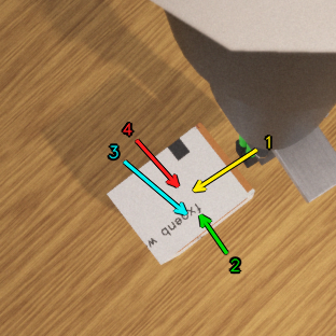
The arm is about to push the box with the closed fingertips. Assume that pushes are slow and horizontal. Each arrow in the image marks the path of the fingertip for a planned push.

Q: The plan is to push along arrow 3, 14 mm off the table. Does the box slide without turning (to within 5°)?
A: No.
